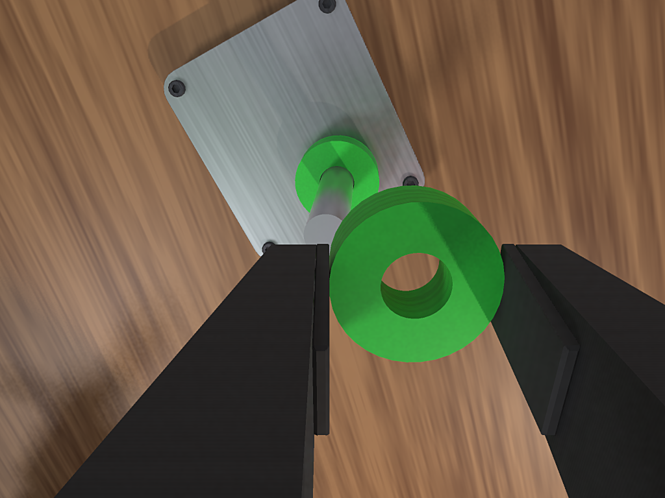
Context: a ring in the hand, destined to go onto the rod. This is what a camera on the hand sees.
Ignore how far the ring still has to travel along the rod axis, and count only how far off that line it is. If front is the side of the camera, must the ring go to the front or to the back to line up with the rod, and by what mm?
To the back, 8 mm.

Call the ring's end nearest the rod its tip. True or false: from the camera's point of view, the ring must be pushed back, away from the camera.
True

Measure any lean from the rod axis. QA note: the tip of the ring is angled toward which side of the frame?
Left

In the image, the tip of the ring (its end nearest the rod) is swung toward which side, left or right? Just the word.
left

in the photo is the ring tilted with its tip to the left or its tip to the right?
left

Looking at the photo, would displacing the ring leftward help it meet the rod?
Yes

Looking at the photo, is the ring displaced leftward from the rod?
No
